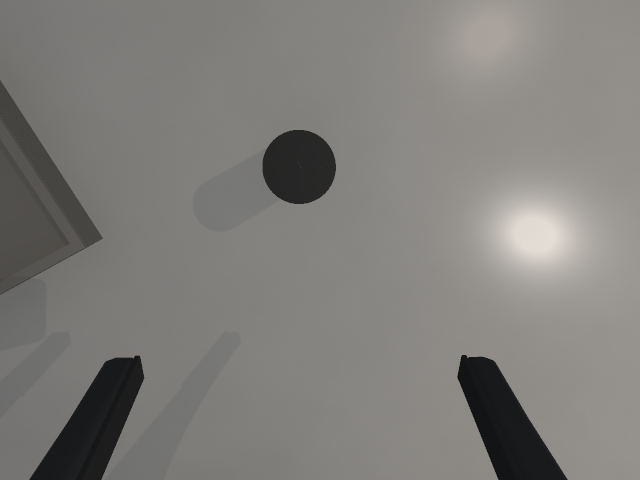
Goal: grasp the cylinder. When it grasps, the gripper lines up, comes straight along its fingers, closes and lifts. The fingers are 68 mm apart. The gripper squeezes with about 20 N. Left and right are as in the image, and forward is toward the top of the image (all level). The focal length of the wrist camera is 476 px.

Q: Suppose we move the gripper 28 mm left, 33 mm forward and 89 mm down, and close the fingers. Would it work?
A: No.
